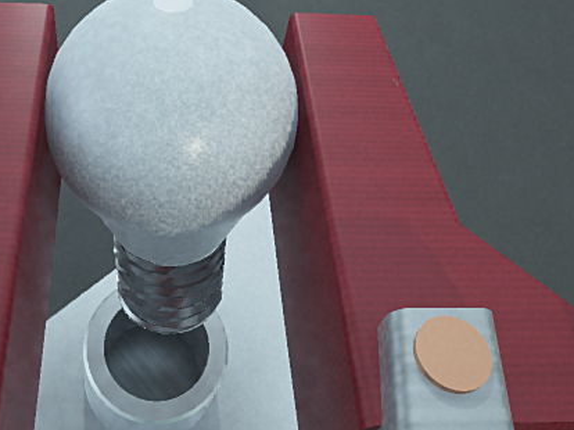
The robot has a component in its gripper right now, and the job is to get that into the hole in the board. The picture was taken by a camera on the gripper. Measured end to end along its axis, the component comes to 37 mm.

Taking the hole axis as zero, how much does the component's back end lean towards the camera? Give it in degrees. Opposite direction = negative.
-15

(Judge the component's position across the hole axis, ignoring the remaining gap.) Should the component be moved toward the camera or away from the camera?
toward the camera

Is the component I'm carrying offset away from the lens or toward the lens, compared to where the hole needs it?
It's offset away from the lens.

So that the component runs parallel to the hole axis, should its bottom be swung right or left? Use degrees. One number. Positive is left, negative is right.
+8

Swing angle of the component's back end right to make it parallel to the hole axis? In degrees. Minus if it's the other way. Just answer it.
+8
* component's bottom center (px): (169,290)
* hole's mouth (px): (156,345)
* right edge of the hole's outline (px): (208,358)
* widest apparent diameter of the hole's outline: 107 px
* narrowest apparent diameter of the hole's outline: 105 px
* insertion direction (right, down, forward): [-0.12, 0.56, 0.82]
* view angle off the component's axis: 37°
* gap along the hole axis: 12.9 mm
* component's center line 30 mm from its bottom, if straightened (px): (204,151)
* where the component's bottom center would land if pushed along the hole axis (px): (160,327)
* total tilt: 17°
